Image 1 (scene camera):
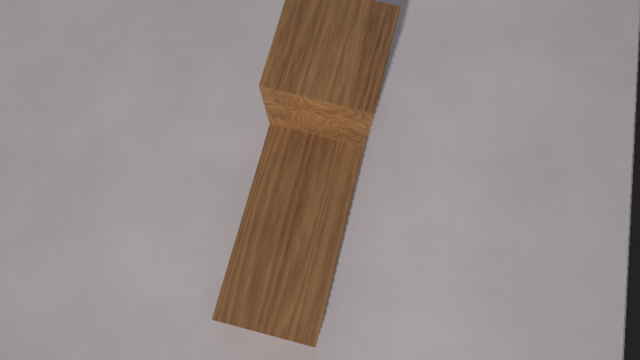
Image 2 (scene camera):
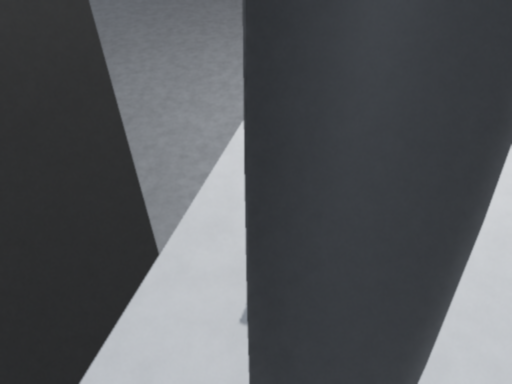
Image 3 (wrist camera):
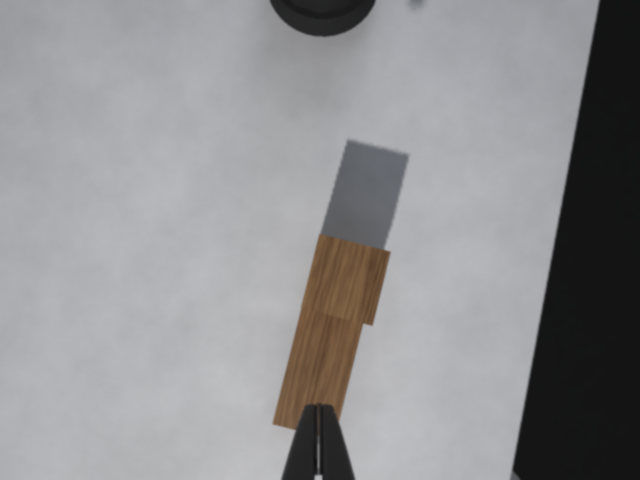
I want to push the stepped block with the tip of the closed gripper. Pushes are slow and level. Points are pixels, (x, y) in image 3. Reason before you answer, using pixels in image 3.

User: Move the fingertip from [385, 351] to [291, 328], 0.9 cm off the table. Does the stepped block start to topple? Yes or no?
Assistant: Center of mass: [336, 303]
The push is 0.9 cm up, and the edge of the base is 2.8 cm past the center of mass.
Tipping takes table friction over about 3.1, and most tables have less.
Answer: No
